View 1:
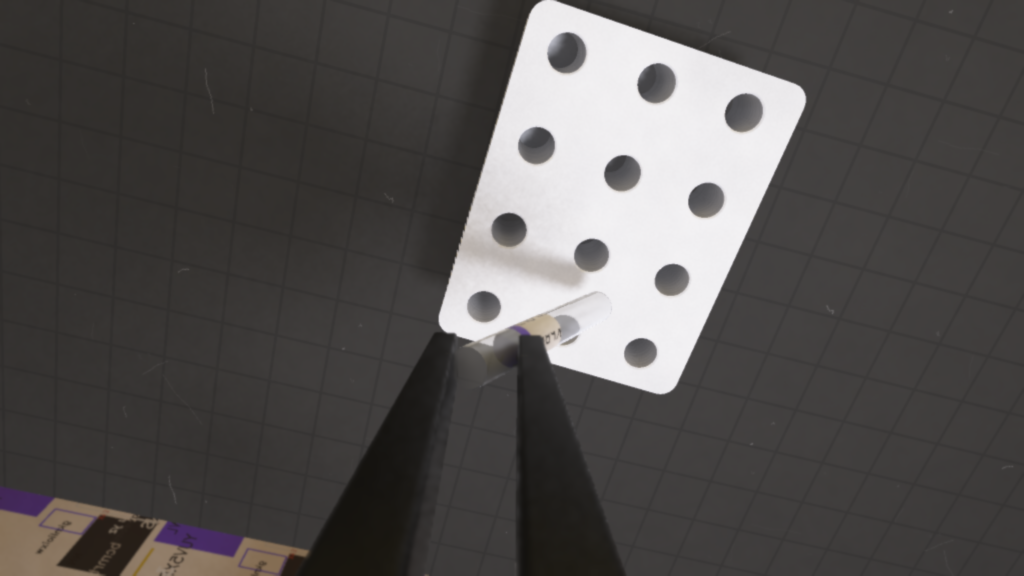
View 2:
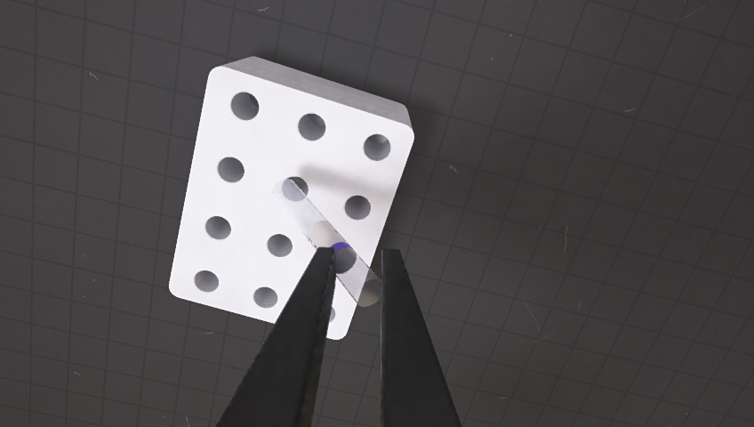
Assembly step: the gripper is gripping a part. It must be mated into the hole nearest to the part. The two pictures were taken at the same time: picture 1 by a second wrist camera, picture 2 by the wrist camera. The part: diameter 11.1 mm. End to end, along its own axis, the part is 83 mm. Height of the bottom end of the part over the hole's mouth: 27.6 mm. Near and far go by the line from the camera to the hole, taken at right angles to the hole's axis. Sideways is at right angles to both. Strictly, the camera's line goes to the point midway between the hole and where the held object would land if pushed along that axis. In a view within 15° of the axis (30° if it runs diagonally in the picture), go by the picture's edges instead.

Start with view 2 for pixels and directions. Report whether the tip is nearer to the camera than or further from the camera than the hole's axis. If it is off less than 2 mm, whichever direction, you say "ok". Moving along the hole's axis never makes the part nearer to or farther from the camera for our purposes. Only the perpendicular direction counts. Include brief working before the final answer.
View 2: tip at (284,188), hole at (294,189)
View 1: tip at (598,306), hole at (591,255)
Let g be the gap along the axis, d the offset away from view 2's camera, and s the offset to the right in view 2
s ≈ -4.7 mm
In view 2 it looks 2.0 mm out along the axis: 0.36 g + 0.93 d + 0.02 s = 2.0
In view 1 it looks 17.6 mm out along the axis: 0.33 g - 0.62 d - 0.71 s = 17.6
Solving: g = 27.5 mm, d = -8.4 mm
=> nearer

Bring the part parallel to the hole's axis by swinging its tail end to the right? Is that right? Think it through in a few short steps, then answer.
Tip at (284,188)
50 mm back along its center line: (329,243)
If it were straight, that would be at (259,232)
The difference has a component of 67.8 px to the right
At about 2.7 px/mm, that's 67.8 / 2.7 = 25.1 mm
Its tail end leans asin(25.1 / 50) = 30° that way, so its tip points to the left
=> no
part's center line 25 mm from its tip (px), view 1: (568,320)
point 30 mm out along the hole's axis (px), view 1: (600,283)
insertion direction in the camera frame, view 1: [0.01, -0.36, 0.93]
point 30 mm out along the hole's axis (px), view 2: (284,210)
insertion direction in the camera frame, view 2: [0.01, -0.36, 0.93]
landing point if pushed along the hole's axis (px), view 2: (293,171)
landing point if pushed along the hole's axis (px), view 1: (590,278)
